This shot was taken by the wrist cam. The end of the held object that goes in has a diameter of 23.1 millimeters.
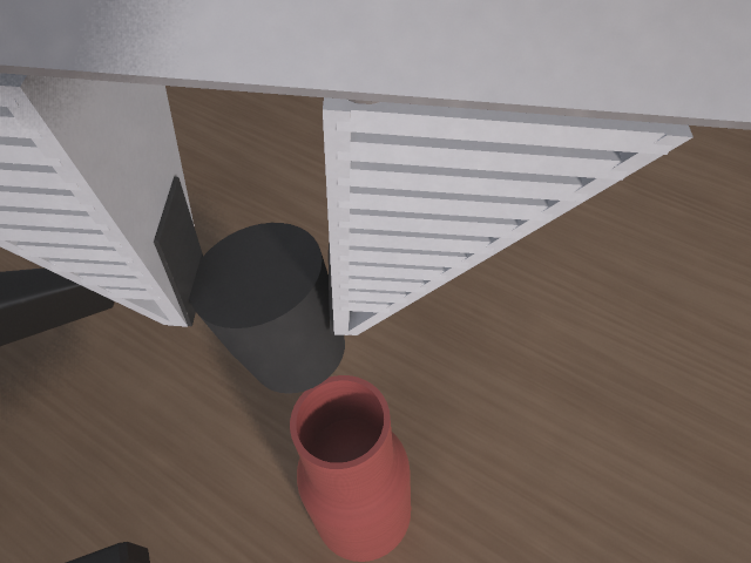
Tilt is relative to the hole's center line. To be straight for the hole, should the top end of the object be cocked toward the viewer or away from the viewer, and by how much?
Toward the viewer, 5.1°
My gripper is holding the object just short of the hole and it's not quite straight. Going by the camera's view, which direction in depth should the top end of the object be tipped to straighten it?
Toward the camera
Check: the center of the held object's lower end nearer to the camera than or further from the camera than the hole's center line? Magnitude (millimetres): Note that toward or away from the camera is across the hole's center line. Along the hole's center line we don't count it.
Nearer, 1 mm
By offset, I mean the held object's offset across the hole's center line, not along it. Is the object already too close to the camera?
Yes
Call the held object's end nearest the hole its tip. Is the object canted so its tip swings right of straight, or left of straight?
Right
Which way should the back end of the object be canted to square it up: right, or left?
It should be canted right.
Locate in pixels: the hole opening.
(340, 419)
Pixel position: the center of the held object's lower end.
(298, 350)
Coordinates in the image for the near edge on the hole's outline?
(352, 460)
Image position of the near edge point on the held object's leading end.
(308, 389)
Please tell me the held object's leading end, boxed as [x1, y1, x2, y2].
[252, 312, 344, 393]
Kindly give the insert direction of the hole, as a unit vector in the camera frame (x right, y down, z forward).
[0.03, 0.59, 0.81]
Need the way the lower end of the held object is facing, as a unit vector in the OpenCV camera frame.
[0.17, 0.62, 0.77]
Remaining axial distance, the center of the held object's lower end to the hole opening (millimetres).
42 mm
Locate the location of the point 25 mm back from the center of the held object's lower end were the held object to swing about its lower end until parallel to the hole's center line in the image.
(275, 279)
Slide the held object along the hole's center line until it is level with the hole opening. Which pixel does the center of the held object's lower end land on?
(323, 430)
